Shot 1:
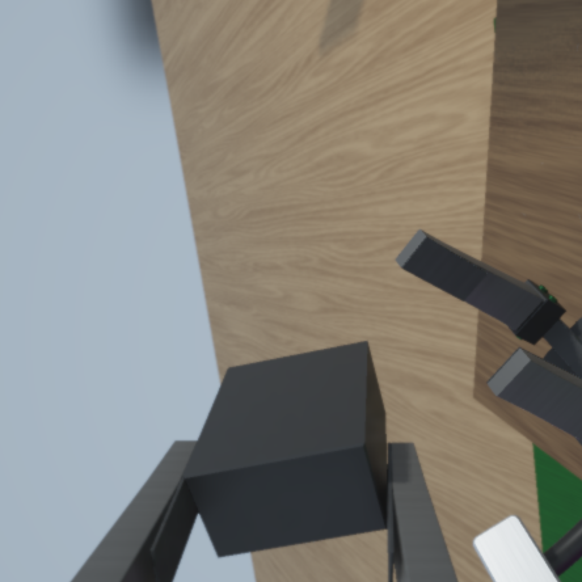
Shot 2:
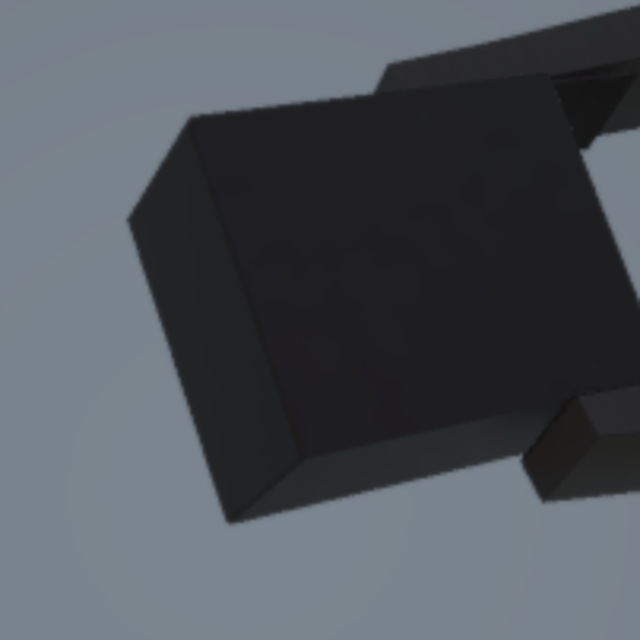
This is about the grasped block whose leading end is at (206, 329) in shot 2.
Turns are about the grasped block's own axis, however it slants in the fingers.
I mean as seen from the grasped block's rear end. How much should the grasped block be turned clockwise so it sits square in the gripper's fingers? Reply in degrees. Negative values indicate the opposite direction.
13
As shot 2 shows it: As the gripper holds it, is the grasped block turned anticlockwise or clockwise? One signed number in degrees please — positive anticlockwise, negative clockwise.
-13
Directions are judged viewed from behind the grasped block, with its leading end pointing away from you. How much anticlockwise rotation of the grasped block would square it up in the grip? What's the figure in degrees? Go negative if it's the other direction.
-13
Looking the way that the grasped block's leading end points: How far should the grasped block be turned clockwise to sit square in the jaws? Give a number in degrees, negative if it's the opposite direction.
13
